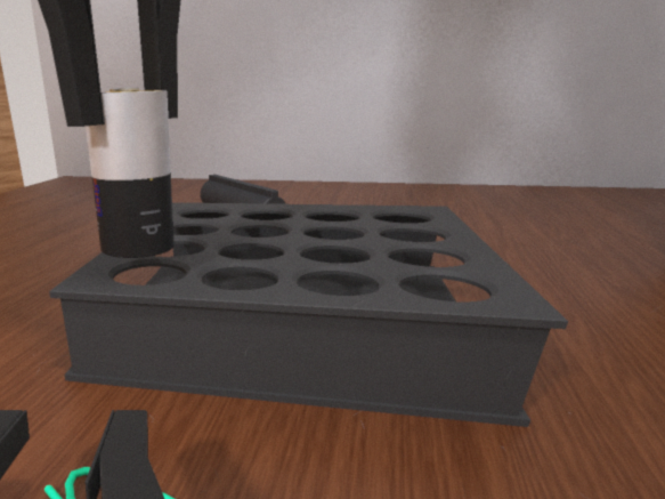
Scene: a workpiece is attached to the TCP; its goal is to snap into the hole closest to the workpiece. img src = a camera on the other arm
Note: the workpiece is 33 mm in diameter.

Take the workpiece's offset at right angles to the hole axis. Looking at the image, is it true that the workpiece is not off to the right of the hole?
Yes
